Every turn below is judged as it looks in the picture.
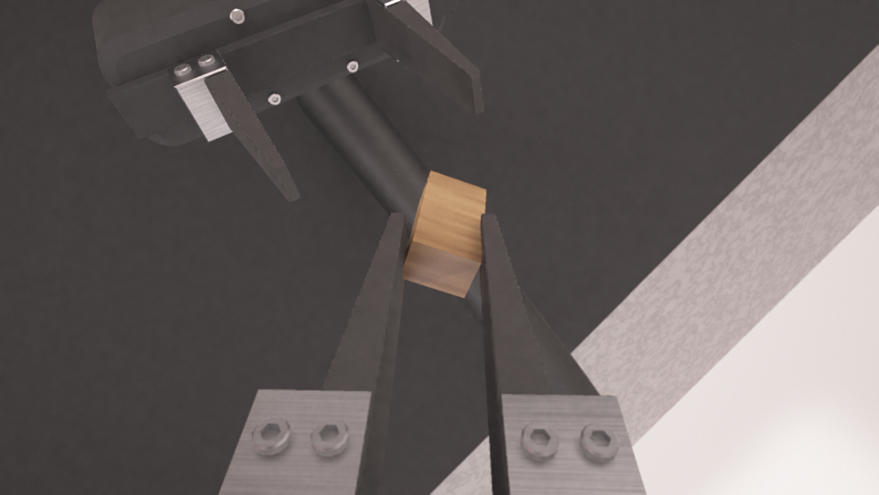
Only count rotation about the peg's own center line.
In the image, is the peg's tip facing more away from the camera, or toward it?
away
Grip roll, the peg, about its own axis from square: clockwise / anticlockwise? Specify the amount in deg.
clockwise, 18°
